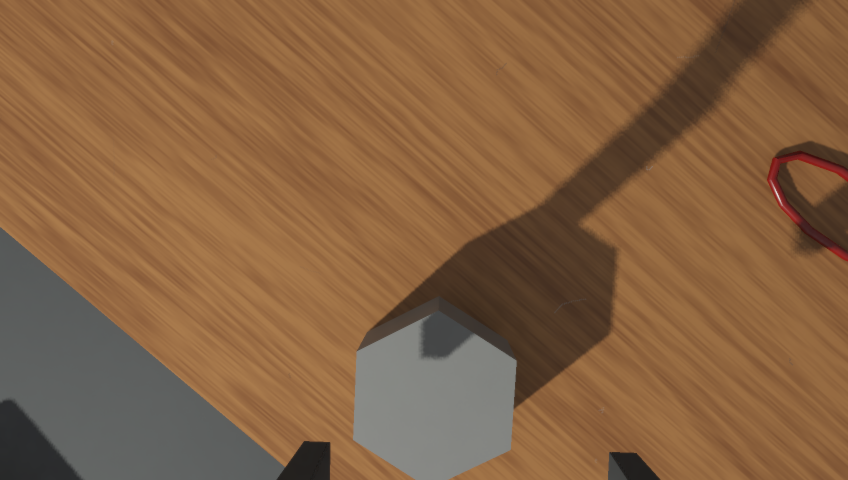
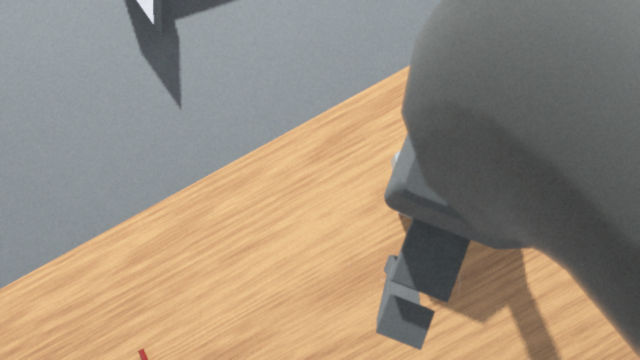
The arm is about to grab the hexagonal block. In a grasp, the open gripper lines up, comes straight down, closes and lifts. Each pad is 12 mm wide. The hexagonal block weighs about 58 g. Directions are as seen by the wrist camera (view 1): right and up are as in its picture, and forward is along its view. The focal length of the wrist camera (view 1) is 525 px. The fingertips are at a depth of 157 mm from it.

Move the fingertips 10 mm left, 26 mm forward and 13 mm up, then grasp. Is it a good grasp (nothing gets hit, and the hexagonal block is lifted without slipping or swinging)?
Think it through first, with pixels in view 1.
Open fingertips: [315, 393] and [553, 400]
Their height above the table: 21 mm
Way in: clear.
The fingers overlap it by 4 mm from their tips.
Width at the pads: 53 mm
Once gripped, the pads press on it head-on.
Weight: about 58 g
Center of mass: [434, 387], 0 mm horizontally from the middle of where it's gripped
The pads can hold that.
Answer: Yes

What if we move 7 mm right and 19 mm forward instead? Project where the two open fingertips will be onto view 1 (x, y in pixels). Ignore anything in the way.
[361, 437] and [610, 446]

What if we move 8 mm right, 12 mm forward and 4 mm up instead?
[362, 433] and [620, 442]
